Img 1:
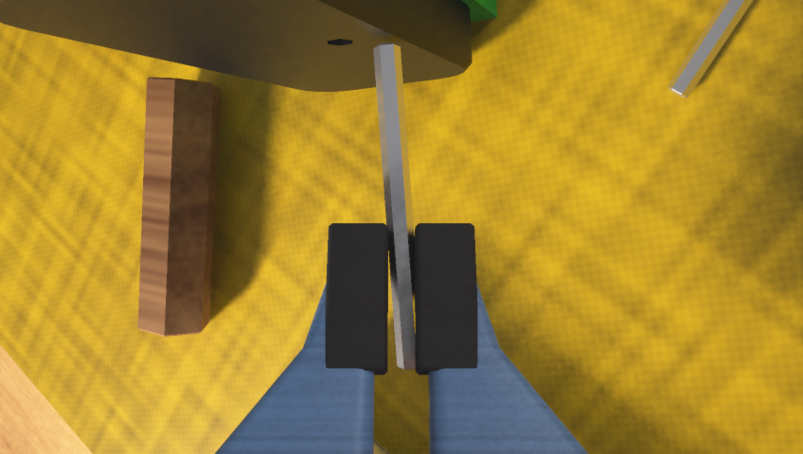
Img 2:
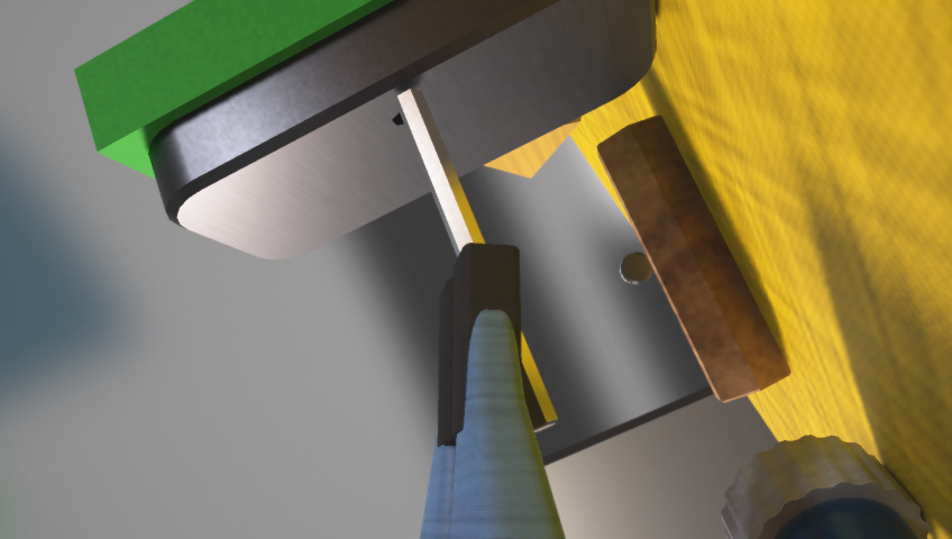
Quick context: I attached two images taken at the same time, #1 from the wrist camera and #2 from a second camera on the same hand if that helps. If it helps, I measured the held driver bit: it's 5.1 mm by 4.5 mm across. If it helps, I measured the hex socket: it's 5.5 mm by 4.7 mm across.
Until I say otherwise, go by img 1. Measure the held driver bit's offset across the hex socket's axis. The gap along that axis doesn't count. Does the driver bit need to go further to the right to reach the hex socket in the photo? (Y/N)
N

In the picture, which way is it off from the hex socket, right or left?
right

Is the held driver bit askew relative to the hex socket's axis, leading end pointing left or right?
Left

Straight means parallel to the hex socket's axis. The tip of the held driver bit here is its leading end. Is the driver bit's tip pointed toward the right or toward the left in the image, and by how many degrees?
Toward the left, 2°

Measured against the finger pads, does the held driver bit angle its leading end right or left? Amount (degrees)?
4° left

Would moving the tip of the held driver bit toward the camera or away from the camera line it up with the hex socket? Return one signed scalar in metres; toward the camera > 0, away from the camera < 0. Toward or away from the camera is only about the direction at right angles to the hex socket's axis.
-0.0010

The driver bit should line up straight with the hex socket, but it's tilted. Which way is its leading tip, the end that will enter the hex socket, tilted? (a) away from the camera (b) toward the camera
a
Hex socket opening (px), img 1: (340, 42)
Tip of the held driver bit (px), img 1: (386, 46)
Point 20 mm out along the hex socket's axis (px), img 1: (345, 147)
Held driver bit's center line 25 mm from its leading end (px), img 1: (396, 177)
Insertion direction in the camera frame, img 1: [-0.05, -1.00, -0.06]
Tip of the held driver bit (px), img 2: (408, 96)
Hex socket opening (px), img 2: (405, 117)
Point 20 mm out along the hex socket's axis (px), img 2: (444, 209)
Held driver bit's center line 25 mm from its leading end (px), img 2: (458, 218)
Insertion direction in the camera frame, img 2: [-0.38, -0.88, 0.28]
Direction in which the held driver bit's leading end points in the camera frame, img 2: [-0.36, -0.88, 0.31]
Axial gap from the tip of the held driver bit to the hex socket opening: 0.0012 m
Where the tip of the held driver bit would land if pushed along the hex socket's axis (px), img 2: (406, 90)
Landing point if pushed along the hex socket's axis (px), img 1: (386, 39)
